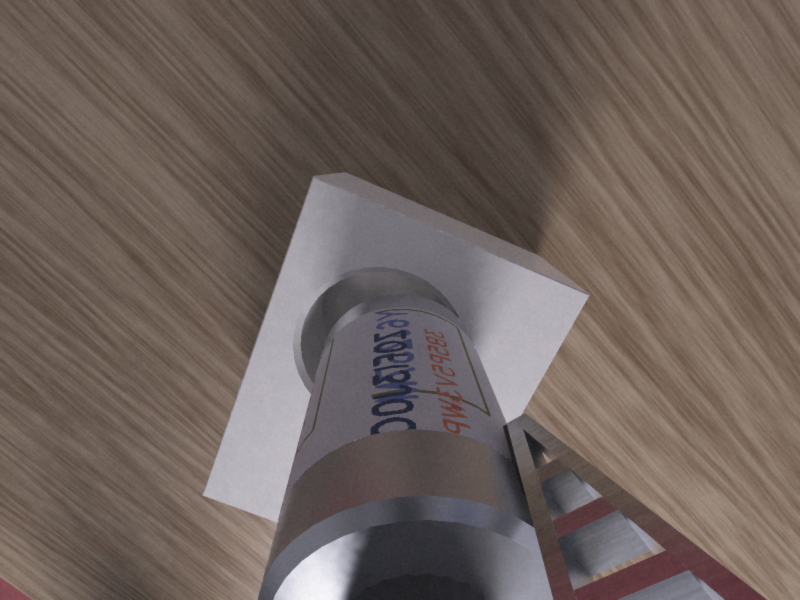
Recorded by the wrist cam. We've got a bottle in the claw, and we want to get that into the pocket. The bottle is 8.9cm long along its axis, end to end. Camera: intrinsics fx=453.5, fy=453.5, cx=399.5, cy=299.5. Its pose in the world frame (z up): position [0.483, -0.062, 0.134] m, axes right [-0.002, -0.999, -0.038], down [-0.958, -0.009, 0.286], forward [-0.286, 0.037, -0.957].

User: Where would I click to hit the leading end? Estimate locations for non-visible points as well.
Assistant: [398, 362]
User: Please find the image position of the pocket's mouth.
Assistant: [378, 351]
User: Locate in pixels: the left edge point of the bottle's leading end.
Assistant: [329, 355]
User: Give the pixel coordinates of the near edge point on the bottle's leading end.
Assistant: [409, 298]
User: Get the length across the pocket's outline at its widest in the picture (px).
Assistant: 161
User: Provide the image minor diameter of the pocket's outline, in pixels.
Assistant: 148
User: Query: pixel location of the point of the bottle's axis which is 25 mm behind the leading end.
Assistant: [402, 412]
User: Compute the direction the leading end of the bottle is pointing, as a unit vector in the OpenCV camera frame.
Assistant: [-0.04, -0.37, 0.93]
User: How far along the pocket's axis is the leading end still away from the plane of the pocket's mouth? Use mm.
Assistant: 2.5 mm
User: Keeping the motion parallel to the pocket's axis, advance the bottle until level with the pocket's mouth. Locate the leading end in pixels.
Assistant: [399, 359]
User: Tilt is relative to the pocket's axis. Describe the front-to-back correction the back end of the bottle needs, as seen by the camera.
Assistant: Leaning toward the camera
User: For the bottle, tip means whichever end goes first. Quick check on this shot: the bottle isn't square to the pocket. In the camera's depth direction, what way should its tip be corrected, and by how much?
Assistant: Away from the camera, 4°
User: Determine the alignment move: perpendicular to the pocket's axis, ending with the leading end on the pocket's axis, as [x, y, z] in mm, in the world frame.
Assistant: [2.5, 6.1, 0.0]
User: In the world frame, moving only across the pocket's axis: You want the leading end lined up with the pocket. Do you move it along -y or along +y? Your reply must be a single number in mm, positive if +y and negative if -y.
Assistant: 6.1
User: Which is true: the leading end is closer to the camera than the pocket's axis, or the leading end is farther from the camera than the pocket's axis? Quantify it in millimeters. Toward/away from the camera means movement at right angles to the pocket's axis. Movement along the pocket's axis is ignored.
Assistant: 1.6 mm farther
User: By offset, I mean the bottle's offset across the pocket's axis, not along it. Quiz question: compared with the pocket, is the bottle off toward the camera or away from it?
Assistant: Away from it
